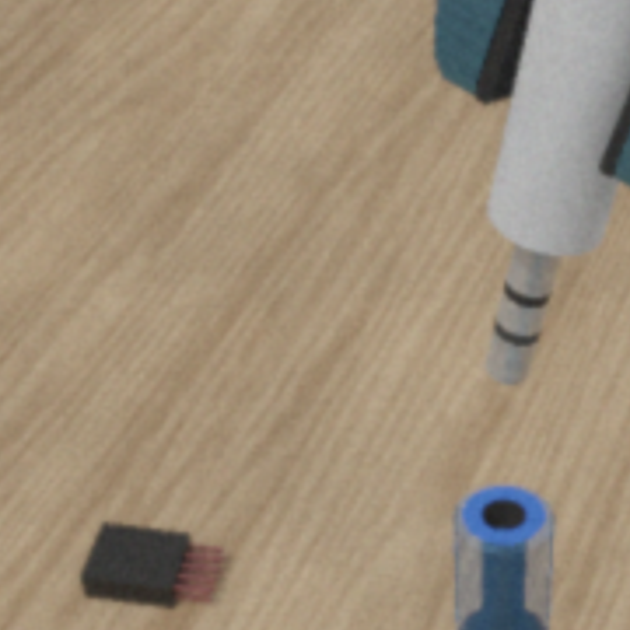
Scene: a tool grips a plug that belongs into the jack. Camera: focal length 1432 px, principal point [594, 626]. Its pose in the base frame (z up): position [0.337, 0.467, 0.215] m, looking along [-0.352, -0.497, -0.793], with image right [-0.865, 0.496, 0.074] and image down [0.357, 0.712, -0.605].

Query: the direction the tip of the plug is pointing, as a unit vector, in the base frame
[0.20, -0.01, -0.98]

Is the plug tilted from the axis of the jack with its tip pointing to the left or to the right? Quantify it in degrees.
Left, 11°

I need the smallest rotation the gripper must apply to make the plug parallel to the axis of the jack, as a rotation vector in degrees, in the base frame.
[5, 10, 1]

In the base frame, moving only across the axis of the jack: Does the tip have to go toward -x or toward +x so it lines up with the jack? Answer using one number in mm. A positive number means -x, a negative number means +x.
0

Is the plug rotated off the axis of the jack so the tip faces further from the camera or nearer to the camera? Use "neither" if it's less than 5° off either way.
neither
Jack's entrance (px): [504, 515]
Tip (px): [505, 375]
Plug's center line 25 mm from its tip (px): [583, 76]
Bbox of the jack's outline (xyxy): [480, 499, 527, 531]
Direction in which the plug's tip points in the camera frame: [-0.25, 0.66, 0.71]
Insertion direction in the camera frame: [-0.05, 0.67, 0.74]
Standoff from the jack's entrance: 15 mm
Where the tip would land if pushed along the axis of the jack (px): [503, 514]
